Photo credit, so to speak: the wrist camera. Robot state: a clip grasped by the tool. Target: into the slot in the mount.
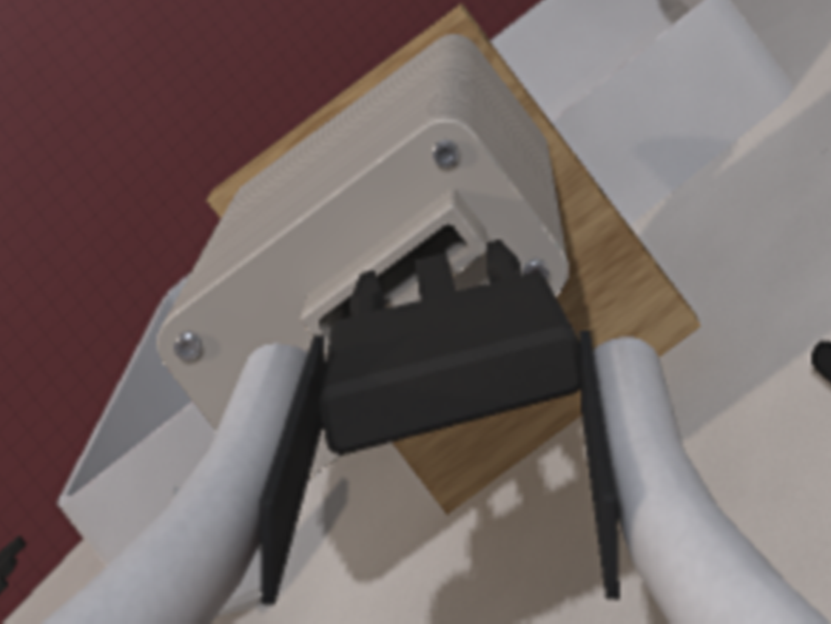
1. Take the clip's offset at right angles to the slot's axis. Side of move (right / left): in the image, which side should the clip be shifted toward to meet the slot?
Left
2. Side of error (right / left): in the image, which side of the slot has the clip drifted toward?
Right
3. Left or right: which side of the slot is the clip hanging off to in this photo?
right
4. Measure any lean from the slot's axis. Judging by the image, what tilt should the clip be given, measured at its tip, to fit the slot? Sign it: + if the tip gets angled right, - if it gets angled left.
4°
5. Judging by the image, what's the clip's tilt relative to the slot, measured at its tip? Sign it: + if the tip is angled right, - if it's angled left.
-4°
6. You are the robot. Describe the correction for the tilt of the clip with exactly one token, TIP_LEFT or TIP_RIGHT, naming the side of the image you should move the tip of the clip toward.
TIP_RIGHT
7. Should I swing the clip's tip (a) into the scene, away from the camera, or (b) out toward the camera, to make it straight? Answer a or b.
b
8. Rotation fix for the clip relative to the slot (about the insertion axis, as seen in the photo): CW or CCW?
CCW
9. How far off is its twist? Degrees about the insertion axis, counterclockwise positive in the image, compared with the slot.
-26
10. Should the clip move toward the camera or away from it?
away
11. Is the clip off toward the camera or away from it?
toward
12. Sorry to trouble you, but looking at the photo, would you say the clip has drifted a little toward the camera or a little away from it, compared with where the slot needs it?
toward
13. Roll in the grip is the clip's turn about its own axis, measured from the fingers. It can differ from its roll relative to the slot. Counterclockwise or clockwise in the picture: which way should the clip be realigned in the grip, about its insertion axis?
clockwise
